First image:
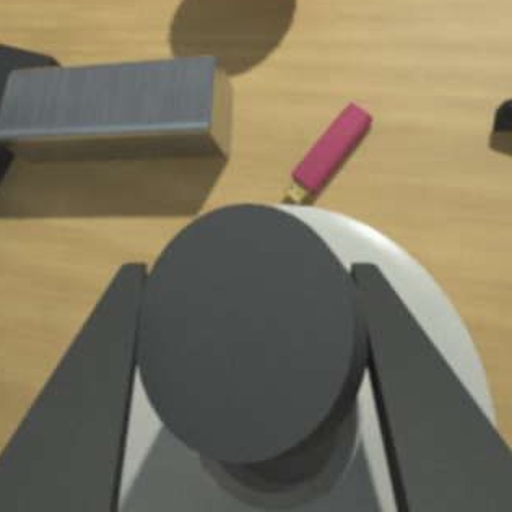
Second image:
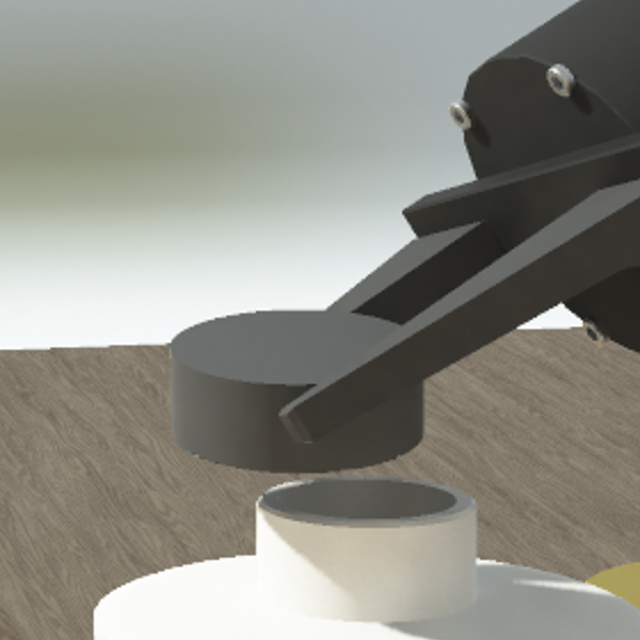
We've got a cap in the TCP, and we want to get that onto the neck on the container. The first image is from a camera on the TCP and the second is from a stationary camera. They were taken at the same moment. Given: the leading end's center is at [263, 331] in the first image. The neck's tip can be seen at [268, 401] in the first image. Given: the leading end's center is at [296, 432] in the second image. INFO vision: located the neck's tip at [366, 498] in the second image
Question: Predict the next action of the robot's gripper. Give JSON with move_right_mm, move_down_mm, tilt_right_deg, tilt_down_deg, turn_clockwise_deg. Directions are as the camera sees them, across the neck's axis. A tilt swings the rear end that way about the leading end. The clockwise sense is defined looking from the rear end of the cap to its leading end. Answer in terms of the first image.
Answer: {"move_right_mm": -1.4, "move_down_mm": 10.6, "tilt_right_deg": 7, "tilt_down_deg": 3, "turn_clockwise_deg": 0}
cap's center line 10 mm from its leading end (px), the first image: [245, 321]
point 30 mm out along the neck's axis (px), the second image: [365, 303]
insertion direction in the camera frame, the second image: [0.03, 0.99, 0.14]
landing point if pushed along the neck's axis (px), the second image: [297, 502]
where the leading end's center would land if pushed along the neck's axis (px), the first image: [273, 336]
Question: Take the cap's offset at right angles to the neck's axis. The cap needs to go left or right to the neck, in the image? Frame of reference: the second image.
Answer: Right
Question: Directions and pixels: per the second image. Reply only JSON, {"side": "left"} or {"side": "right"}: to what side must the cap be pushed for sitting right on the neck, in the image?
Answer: {"side": "right"}
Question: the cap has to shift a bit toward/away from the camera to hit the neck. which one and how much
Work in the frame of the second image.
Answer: away, 2.9 mm
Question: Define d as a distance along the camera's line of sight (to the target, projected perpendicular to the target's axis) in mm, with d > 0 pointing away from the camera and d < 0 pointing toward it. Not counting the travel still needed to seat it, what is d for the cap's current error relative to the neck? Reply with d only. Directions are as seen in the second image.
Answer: -2.9
